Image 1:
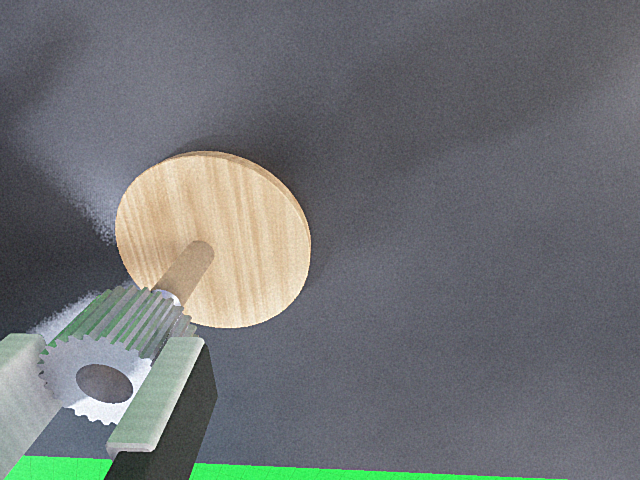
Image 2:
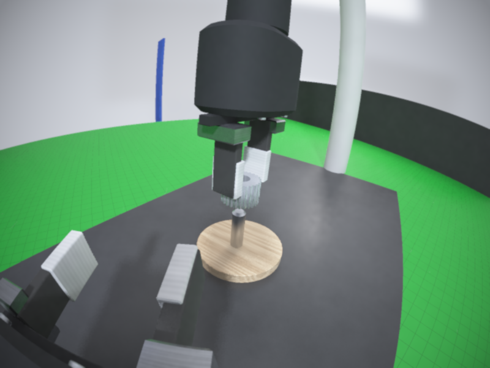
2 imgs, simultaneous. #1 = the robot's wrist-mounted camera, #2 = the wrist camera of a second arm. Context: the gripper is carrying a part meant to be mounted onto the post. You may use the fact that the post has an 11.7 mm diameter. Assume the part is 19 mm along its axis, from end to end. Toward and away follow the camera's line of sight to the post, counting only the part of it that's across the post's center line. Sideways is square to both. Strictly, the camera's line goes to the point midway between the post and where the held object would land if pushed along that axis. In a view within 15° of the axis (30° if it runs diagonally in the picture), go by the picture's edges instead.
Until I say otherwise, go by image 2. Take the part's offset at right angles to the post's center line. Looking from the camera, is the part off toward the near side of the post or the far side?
Far side
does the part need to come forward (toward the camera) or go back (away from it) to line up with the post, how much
forward, 1 mm
